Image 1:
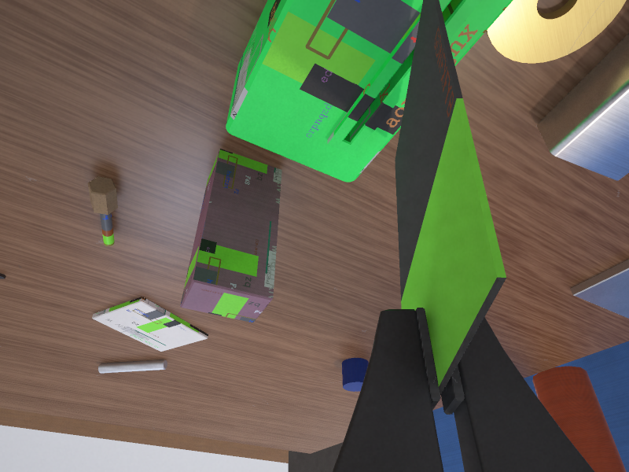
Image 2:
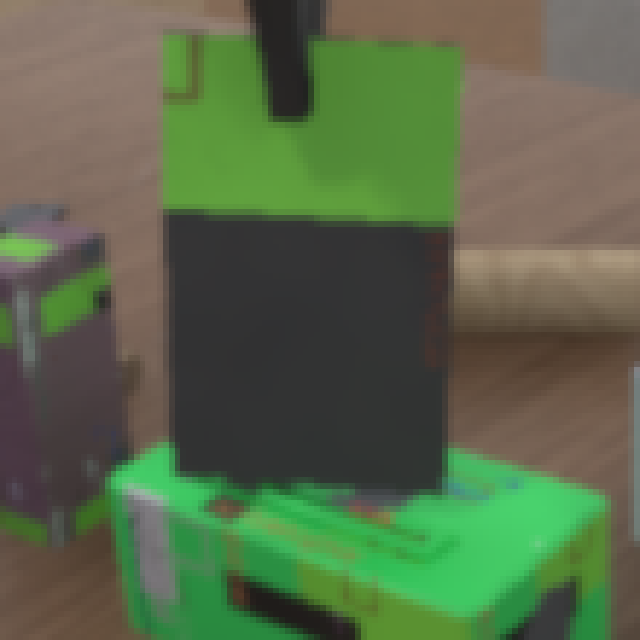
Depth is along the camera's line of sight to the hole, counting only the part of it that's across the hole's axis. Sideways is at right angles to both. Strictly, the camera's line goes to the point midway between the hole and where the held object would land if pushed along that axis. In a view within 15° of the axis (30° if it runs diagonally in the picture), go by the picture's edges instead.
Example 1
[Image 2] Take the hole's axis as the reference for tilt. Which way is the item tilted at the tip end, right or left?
Left
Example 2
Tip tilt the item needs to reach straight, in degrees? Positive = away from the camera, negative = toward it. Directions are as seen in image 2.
+4°
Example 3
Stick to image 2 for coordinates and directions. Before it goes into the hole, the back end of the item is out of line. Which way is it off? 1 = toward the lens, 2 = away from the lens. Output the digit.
2
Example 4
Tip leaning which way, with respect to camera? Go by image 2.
Toward the camera.
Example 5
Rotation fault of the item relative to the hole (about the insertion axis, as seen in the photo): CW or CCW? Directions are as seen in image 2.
CCW
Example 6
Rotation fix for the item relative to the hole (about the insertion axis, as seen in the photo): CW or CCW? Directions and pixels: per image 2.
CW
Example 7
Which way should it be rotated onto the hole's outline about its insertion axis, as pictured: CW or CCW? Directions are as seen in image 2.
CW
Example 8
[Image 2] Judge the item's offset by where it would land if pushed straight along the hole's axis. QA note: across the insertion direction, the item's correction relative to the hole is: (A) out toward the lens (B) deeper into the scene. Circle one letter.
B
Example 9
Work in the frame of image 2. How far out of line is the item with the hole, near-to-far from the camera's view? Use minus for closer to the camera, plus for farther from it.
-2.0 mm
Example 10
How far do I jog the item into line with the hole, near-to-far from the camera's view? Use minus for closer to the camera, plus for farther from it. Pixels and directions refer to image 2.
+2.0 mm
